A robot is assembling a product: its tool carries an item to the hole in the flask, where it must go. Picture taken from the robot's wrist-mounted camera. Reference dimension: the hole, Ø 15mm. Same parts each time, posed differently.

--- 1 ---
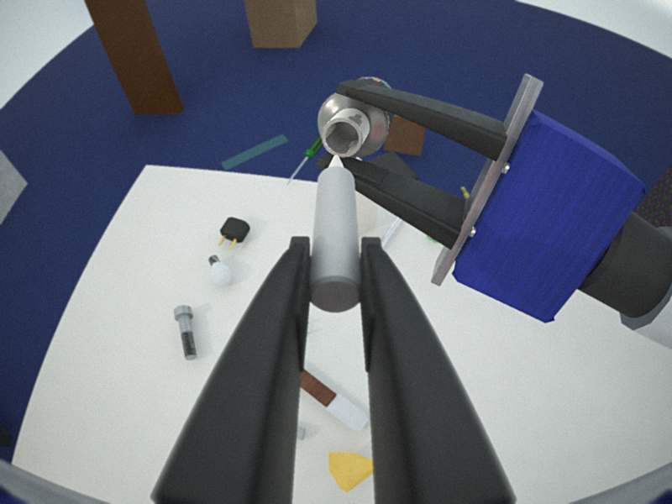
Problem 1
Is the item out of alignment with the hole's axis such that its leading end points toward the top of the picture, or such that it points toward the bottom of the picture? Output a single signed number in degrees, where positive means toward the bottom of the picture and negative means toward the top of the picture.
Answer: -7
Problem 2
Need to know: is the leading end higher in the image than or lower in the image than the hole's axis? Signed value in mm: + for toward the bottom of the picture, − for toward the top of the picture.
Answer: 7.9
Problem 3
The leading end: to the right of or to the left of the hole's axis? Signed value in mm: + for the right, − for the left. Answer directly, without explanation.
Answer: -1.6
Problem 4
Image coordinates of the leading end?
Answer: [336, 157]
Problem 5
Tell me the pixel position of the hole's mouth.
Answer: [341, 137]
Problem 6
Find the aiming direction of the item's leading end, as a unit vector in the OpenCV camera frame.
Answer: [0.00, -0.65, 0.76]

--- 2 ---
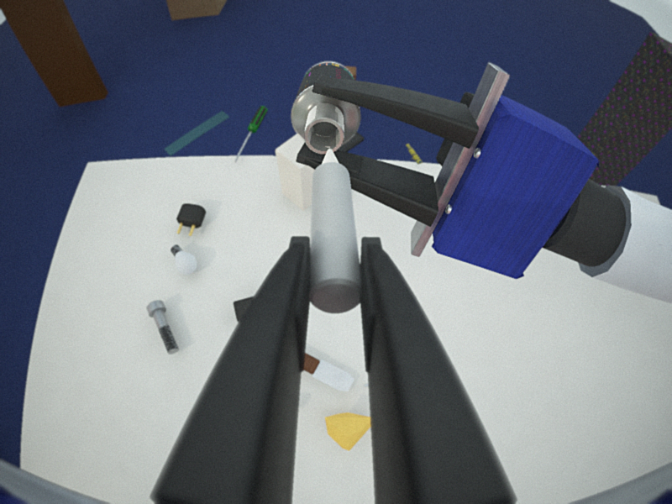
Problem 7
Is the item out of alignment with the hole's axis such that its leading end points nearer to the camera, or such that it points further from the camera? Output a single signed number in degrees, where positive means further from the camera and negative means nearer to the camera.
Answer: -2
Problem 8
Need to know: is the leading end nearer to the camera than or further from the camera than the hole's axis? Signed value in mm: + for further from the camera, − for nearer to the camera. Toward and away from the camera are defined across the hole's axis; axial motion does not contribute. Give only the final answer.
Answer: 1.8
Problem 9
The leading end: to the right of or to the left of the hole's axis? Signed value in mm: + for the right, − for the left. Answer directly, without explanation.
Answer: 3.0
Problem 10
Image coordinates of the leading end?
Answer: [329, 150]
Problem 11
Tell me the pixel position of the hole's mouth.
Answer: [324, 136]
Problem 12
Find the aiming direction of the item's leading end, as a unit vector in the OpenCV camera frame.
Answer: [-0.03, -0.68, 0.73]

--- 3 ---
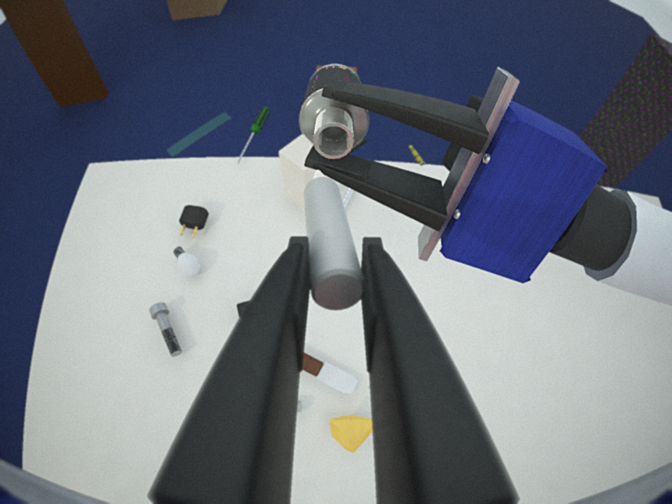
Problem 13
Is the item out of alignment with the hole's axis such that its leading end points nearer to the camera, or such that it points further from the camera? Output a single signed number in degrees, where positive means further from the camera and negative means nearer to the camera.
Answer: 6
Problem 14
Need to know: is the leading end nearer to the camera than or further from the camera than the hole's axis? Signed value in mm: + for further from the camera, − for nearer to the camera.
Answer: 11.2
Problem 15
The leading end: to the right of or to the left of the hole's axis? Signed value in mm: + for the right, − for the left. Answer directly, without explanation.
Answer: -6.1
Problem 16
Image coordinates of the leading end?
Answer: [318, 172]
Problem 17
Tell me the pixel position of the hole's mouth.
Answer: [333, 141]
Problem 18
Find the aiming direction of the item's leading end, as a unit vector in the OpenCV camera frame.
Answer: [-0.11, -0.56, 0.82]

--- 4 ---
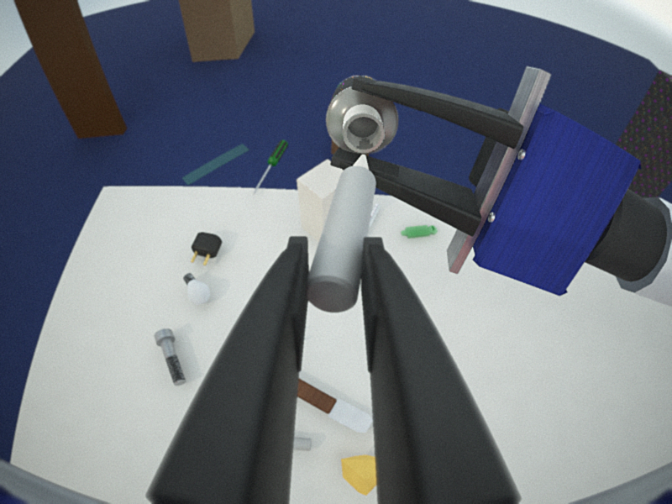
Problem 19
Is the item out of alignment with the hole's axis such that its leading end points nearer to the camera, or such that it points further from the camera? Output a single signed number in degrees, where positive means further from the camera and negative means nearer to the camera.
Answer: -8
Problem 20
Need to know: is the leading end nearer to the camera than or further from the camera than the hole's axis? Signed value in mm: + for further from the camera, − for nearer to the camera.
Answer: 9.7
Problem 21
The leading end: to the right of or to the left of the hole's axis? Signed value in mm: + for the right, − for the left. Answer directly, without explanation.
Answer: -1.1
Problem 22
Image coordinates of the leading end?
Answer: [363, 156]
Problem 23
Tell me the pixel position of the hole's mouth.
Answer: [363, 133]
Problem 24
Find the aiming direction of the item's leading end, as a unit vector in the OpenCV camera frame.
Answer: [0.16, -0.65, 0.74]

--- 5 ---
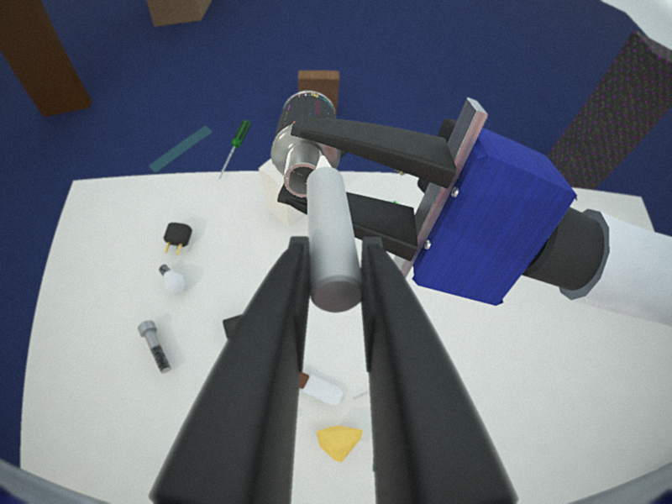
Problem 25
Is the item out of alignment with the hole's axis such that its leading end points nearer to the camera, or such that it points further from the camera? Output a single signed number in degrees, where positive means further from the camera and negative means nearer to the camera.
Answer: 0
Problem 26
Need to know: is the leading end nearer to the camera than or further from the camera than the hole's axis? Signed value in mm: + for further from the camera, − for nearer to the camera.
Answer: -13.9
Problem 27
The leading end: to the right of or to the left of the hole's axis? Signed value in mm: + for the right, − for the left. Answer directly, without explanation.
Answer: 8.3
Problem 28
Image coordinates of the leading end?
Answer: [322, 157]
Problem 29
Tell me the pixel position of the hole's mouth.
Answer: [303, 180]
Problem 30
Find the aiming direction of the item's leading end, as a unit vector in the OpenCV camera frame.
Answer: [-0.08, -0.64, 0.76]

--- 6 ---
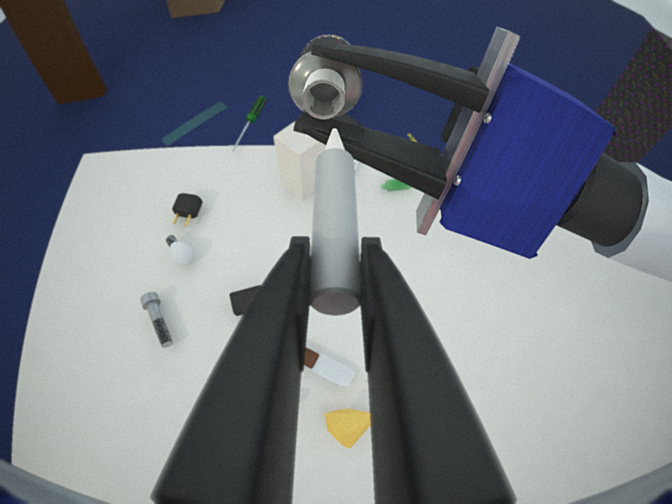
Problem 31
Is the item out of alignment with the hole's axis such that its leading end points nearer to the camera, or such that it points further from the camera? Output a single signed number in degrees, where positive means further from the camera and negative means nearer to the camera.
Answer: -11
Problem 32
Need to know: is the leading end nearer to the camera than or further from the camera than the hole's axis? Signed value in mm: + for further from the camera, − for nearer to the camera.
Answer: 10.6
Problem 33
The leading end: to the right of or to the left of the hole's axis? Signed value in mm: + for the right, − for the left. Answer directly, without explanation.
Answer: 5.6
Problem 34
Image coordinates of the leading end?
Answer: [334, 130]
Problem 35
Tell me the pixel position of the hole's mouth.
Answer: [323, 99]
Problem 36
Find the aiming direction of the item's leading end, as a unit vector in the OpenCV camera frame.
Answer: [0.00, -0.78, 0.62]

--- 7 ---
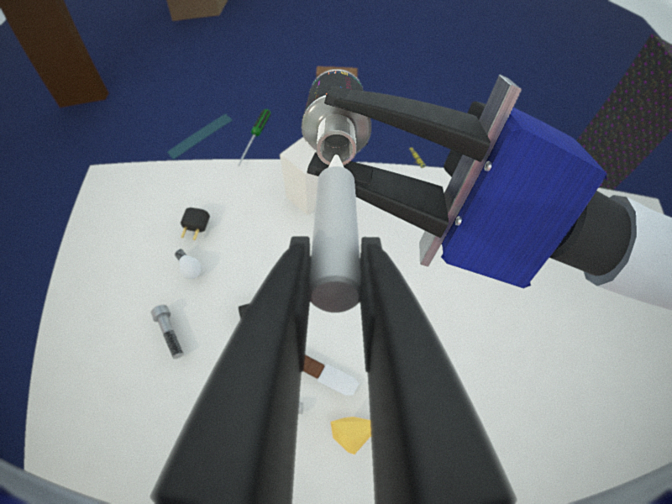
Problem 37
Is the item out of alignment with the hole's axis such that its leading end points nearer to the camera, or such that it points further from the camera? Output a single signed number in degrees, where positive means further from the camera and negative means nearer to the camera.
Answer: 0
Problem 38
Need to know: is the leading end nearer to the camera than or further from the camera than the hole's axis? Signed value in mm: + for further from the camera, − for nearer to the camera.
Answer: 0.0
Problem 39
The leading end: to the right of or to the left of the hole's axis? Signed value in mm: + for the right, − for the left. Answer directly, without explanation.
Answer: 0.0
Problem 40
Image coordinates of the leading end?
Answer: [336, 157]
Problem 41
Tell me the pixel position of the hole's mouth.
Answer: [336, 149]
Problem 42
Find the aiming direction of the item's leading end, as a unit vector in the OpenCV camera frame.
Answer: [0.00, -0.65, 0.76]

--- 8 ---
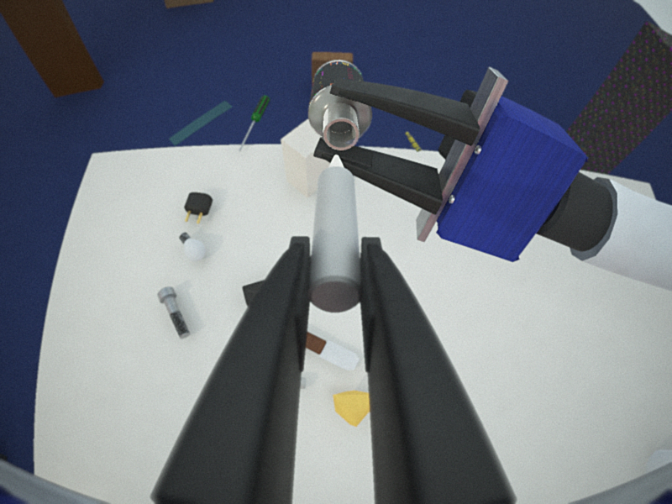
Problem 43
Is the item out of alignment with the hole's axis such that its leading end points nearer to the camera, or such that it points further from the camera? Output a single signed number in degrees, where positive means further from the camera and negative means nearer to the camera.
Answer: 3
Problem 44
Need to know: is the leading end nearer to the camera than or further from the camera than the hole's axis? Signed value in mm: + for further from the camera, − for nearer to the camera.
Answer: -2.3
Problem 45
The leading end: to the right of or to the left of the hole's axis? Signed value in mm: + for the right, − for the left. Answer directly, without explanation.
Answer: -2.8
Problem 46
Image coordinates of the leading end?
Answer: [336, 157]
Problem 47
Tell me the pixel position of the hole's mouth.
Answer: [341, 134]
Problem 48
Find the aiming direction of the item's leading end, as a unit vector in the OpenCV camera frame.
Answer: [0.00, -0.65, 0.76]
